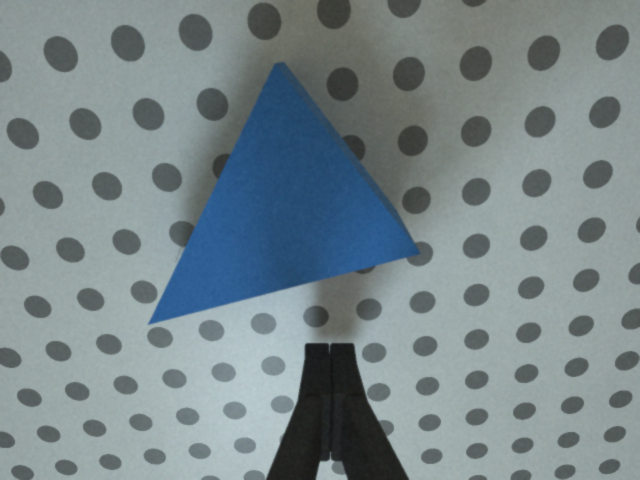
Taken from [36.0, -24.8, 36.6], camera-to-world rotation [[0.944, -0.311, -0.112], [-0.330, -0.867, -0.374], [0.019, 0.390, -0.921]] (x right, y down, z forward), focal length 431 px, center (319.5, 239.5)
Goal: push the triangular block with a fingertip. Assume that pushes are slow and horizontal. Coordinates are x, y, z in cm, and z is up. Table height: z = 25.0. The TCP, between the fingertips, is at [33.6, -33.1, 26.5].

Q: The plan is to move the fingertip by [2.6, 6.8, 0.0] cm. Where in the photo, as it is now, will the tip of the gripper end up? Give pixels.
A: [338, 122]

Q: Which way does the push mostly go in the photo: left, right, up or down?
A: up

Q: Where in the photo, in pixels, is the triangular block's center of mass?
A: [282, 203]

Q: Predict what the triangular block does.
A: It slides, and turns counterclockwise by about 55° (seen from above).
